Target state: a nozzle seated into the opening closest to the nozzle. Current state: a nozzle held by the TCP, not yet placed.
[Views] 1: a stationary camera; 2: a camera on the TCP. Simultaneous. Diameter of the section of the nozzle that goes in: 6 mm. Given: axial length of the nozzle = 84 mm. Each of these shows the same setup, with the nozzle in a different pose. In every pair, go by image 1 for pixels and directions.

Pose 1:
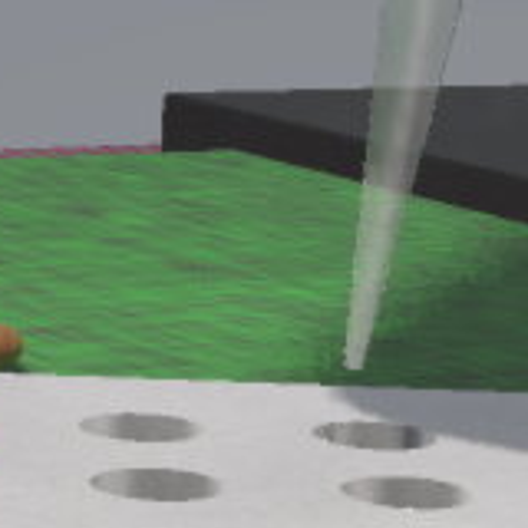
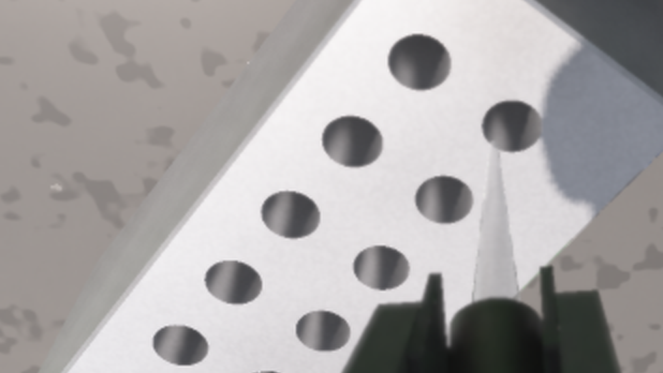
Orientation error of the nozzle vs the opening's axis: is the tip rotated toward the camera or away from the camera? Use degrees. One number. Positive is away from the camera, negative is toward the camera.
5
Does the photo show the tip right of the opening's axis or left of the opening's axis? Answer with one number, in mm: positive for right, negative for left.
-1.7

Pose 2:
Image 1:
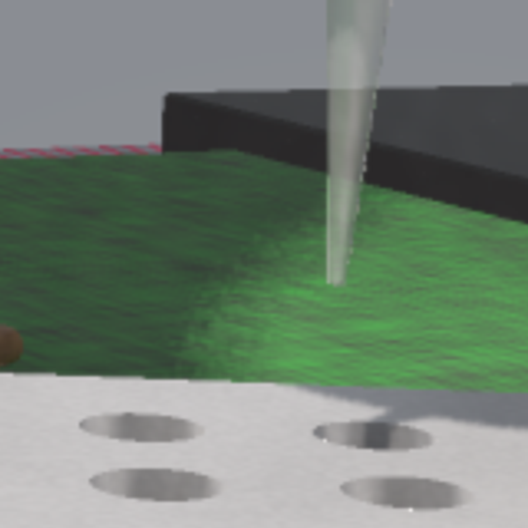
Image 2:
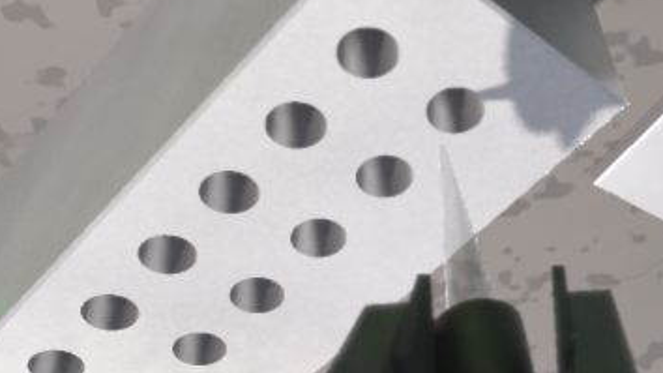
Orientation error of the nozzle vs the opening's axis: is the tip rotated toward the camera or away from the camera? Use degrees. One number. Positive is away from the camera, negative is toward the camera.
-2
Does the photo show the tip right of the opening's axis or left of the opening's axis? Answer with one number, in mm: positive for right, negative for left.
-3.1

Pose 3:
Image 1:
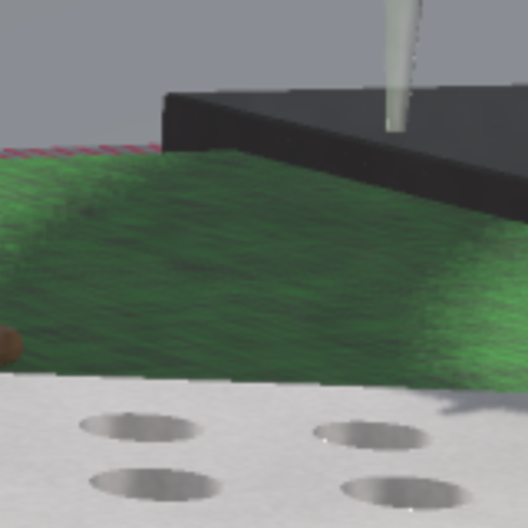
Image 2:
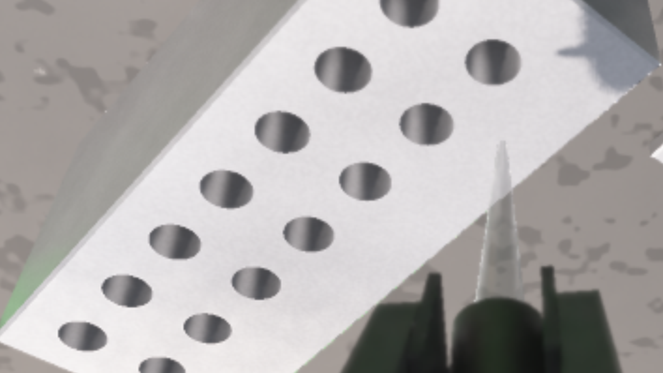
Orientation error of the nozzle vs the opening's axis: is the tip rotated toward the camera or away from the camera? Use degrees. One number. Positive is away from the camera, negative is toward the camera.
1
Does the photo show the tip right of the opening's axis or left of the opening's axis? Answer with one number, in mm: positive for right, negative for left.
0.1

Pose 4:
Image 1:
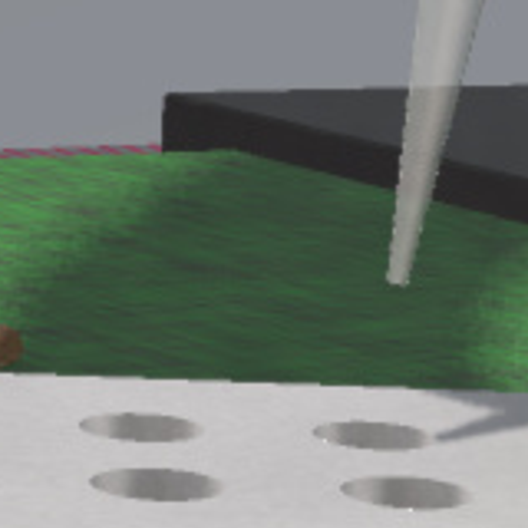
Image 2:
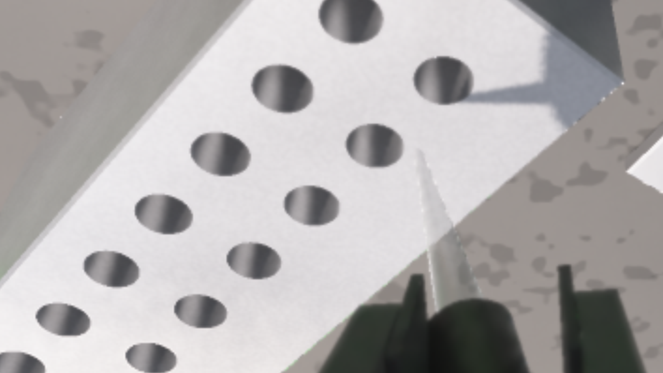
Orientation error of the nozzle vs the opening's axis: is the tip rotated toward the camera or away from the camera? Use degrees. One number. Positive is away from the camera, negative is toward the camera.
-10
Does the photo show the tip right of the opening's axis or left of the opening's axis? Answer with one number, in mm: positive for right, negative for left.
0.8
